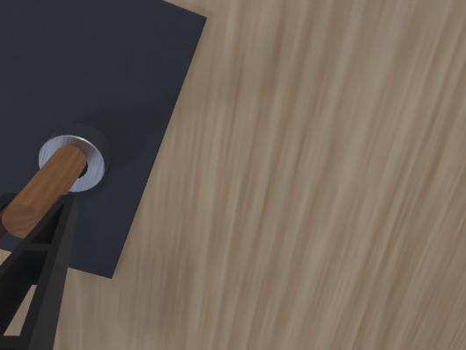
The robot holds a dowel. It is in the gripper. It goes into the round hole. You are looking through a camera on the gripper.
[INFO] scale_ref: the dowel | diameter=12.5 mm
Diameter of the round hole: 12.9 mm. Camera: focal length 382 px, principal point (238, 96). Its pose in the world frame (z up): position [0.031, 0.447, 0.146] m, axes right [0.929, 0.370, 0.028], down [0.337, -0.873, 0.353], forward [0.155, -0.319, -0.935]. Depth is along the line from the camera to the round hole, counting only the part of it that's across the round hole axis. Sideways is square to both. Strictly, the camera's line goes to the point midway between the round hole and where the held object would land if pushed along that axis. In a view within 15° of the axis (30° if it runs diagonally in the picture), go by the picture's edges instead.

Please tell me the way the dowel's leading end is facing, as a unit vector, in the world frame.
[0.00, 0.00, -1.00]
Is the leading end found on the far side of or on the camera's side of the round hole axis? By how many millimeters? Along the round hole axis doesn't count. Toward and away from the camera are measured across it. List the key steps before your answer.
Leading end at (70, 159), round hole at (71, 164)
Gap along the axis ≈ 0.1 mm
Pushed straight in, it lands at (70, 159)
Its miss has a component of 4.0 px towards the camera
Scale that way ≈ 2.2 px/mm
Offset = 4.0 / 2.2 = 1.8 mm
=> camera's side, 1.8 mm
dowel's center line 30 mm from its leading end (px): (33, 208)
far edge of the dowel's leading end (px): (61, 170)
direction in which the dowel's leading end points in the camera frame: [-0.03, -0.35, 0.94]
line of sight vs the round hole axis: 37°
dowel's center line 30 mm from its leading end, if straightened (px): (33, 208)
